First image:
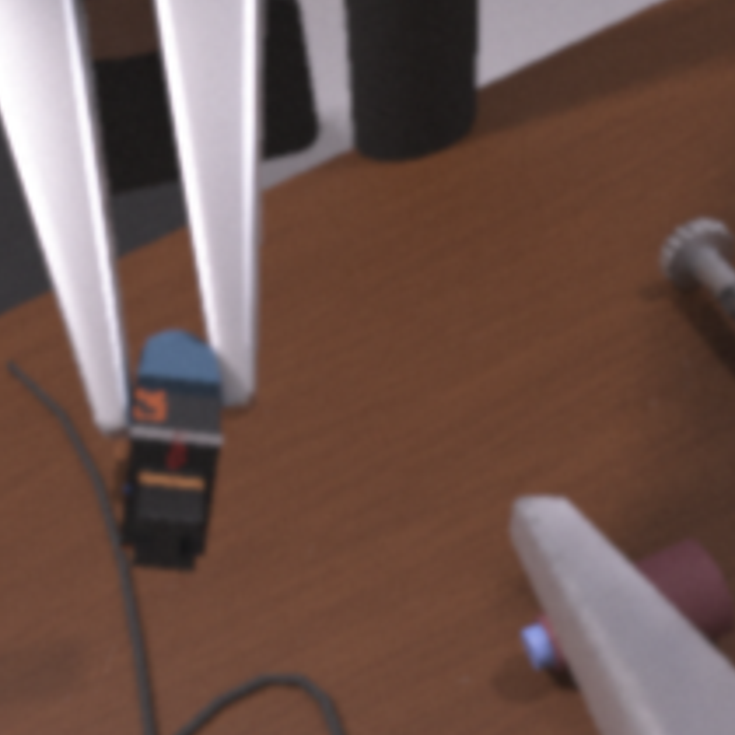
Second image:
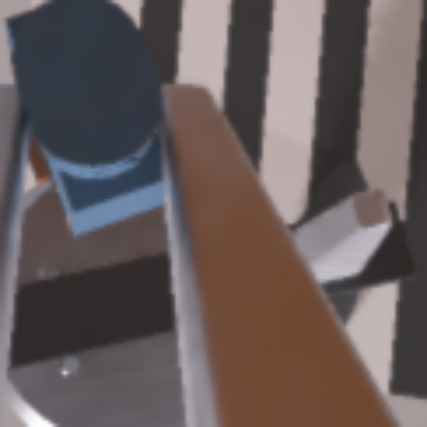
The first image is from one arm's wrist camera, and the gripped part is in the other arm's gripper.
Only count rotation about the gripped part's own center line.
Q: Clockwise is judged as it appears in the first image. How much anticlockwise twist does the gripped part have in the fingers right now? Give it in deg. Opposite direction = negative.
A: -20
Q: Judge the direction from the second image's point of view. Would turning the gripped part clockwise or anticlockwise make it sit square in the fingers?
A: Clockwise
